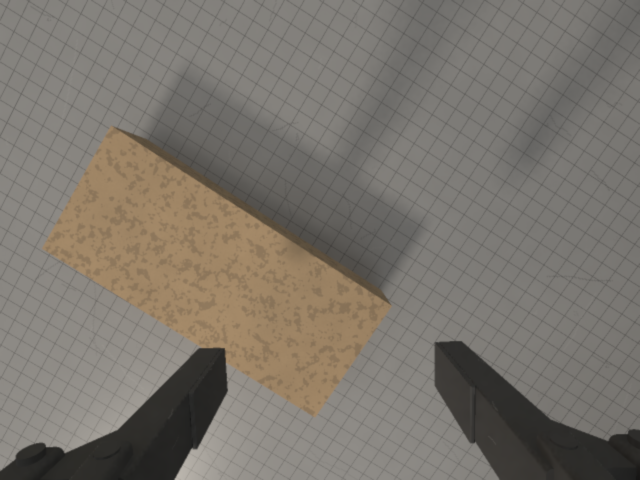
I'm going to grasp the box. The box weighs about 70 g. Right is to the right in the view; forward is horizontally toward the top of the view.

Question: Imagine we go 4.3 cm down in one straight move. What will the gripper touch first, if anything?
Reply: The box
